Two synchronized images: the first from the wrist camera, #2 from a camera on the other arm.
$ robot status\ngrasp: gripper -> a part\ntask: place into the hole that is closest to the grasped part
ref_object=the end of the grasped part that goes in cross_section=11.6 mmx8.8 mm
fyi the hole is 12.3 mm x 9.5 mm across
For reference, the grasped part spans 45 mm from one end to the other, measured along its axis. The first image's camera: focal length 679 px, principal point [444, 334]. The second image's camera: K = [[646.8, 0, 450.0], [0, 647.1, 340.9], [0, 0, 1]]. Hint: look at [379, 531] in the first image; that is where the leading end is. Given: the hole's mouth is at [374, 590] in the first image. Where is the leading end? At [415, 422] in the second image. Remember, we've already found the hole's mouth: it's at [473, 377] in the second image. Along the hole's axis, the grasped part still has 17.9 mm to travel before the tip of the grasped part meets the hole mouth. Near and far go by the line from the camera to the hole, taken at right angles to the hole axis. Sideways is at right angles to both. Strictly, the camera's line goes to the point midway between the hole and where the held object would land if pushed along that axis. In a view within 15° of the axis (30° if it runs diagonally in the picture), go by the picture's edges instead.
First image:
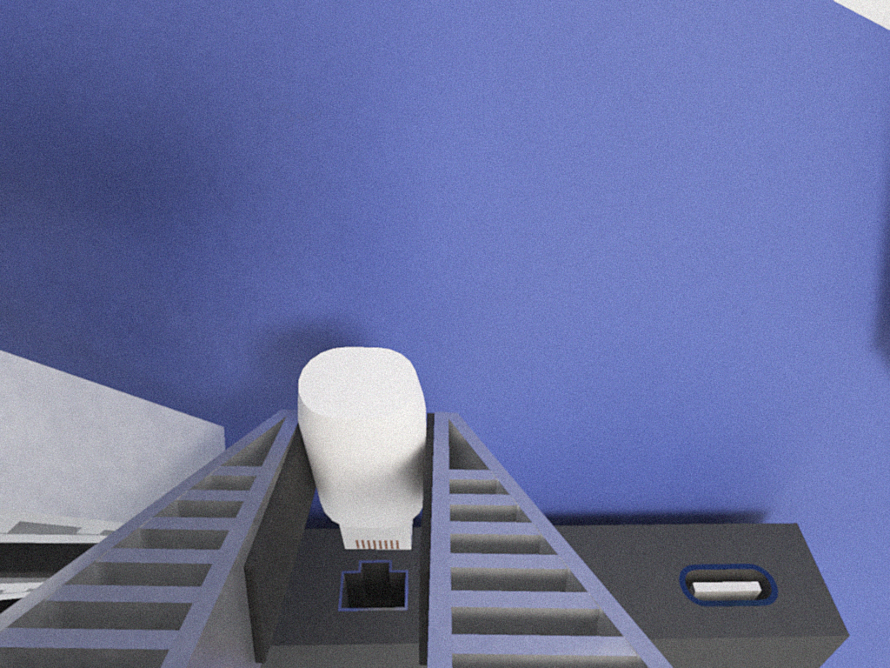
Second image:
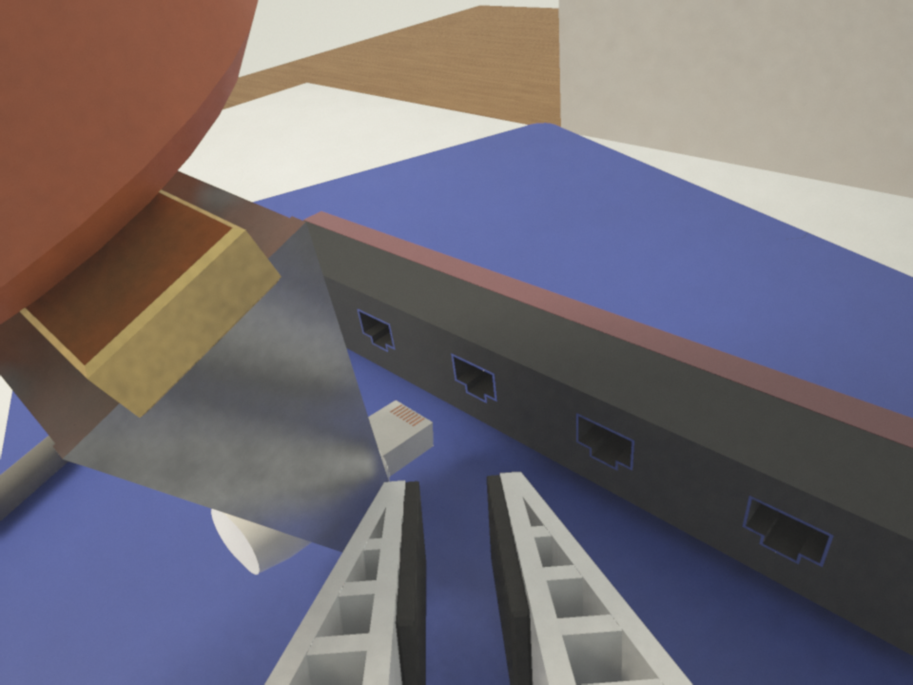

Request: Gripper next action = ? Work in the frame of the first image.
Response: Tilt the part's tail end 7 deg farther from the camera, pivoting on its leading end. Shift the part 2 mm left and 2 mm closer to the camera. Then slide it straight in.
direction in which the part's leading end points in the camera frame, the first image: [-0.01, 0.65, 0.76]
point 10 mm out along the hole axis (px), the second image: [444, 400]
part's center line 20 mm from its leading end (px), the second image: [344, 468]
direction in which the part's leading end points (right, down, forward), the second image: [0.68, -0.39, 0.62]
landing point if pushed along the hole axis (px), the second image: [468, 380]
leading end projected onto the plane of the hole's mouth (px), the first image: [383, 581]
